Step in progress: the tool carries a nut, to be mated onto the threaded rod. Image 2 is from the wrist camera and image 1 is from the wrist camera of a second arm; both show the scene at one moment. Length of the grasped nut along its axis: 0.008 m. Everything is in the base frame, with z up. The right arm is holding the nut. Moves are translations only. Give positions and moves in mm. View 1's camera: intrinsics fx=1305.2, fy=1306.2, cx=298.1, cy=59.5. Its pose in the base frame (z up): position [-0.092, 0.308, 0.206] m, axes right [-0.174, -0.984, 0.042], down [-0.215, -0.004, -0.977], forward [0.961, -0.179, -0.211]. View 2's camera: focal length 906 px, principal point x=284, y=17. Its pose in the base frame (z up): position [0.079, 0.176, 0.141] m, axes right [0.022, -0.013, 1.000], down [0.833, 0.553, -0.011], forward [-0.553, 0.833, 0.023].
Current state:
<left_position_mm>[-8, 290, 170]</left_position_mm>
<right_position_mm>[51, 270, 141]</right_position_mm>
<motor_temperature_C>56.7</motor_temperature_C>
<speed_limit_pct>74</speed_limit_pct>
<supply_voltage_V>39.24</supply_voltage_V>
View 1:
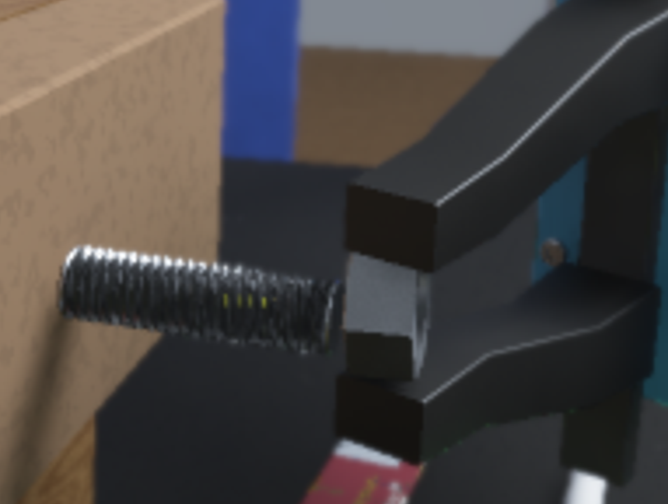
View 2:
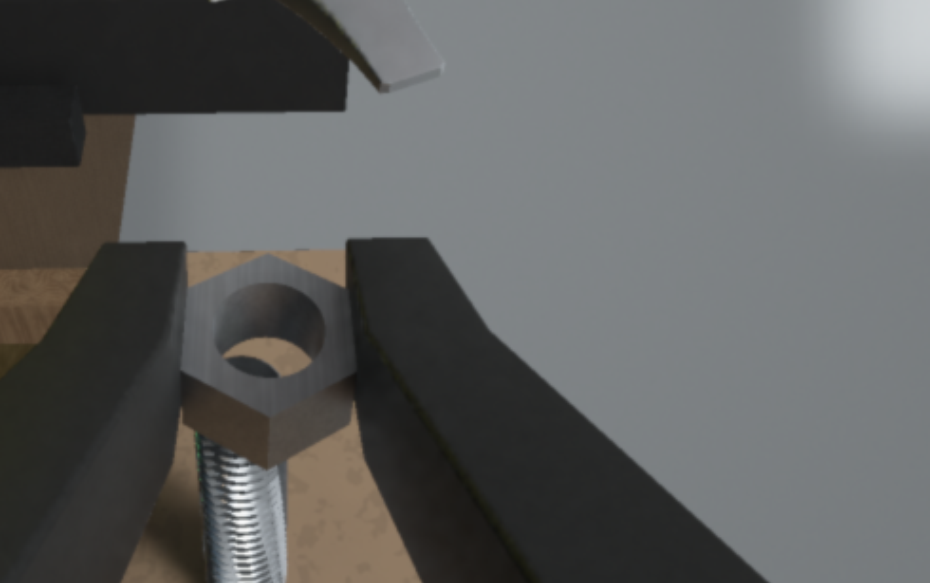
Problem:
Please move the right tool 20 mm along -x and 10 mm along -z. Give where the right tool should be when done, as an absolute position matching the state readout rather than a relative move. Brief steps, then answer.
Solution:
Now at [51, 270, 141]
Move by [-20, 0, -10]
x: 51 - 20 = 31
y: 270 + 0 = 270
z: 141 - 10 = 131
Answer: [31, 270, 131]
